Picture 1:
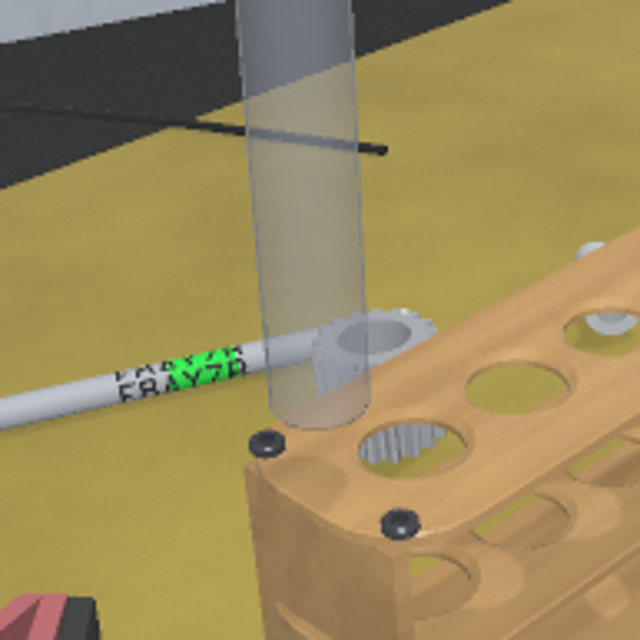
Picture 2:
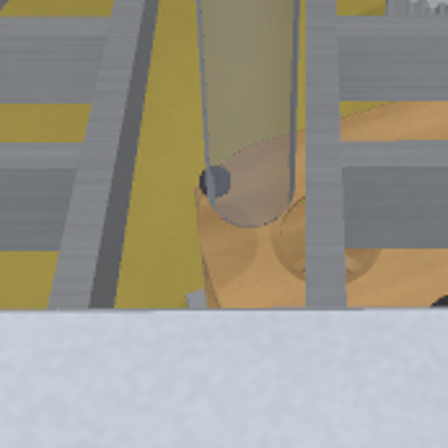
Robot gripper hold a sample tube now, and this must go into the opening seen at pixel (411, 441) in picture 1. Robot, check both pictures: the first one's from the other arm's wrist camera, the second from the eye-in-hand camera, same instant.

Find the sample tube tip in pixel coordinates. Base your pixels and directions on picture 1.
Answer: [320, 405]

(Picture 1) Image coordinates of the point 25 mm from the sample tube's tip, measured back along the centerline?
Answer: [310, 254]

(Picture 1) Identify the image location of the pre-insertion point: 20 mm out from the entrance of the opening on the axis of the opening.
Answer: [403, 327]

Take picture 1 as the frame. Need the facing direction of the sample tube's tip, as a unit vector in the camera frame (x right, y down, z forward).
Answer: [0.02, 0.86, 0.51]

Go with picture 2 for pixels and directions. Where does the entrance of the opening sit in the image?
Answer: [327, 231]

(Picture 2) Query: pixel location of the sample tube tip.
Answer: [250, 189]

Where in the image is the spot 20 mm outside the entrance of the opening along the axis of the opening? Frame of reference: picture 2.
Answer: [328, 168]

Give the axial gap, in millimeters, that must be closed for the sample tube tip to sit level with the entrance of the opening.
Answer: 9 mm

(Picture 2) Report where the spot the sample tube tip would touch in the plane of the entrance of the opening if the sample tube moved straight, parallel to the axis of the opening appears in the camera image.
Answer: [252, 217]

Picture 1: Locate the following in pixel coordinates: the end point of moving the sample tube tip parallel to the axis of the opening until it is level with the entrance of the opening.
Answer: [324, 456]

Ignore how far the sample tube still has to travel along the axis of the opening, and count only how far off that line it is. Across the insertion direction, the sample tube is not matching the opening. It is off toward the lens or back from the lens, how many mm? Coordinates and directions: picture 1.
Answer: Toward the lens, 2 mm.

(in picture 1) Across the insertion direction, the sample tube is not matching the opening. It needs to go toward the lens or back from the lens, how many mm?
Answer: Back from the lens, 2 mm.

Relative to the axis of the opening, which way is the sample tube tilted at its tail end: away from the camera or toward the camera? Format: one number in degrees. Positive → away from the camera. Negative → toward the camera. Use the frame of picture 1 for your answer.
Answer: 0.1
